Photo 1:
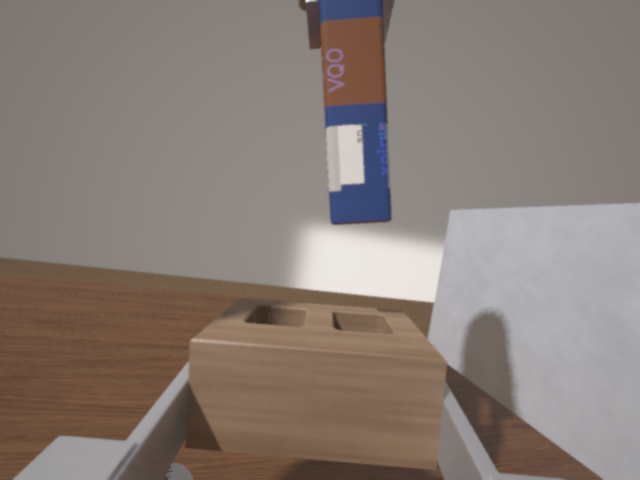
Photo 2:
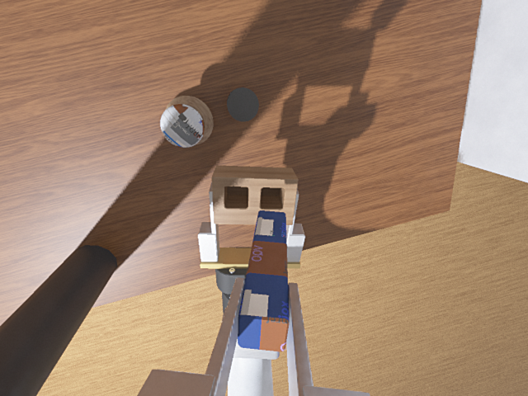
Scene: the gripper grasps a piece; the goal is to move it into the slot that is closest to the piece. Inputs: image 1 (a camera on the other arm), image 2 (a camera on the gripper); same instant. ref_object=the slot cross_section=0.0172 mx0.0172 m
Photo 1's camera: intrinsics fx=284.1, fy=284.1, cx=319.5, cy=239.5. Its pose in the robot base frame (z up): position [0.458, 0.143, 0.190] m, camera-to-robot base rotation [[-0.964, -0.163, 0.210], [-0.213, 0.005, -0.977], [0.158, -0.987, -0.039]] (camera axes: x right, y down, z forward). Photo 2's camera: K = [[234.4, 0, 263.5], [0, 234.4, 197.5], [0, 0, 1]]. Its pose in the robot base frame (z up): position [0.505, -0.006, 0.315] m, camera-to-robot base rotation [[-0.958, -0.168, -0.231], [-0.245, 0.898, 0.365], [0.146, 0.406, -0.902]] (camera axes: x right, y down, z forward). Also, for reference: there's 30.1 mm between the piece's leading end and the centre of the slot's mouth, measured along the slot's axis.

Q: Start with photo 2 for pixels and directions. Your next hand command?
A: Swing the piece's rear end 7° right, pivoting on its tip. Move the piece 3.7 mm right and 1.1 mm to the near side. Then guide it straight in.
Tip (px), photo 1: [358, 223]
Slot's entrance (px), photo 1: [361, 321]
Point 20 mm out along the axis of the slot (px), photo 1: [366, 257]
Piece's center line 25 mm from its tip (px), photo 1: [354, 137]
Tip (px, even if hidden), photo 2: [271, 222]
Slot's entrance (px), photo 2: [272, 198]
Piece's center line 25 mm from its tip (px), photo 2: [269, 248]
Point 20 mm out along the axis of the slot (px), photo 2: [275, 212]
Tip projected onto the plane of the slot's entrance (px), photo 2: [267, 201]
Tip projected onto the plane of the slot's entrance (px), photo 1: [350, 322]
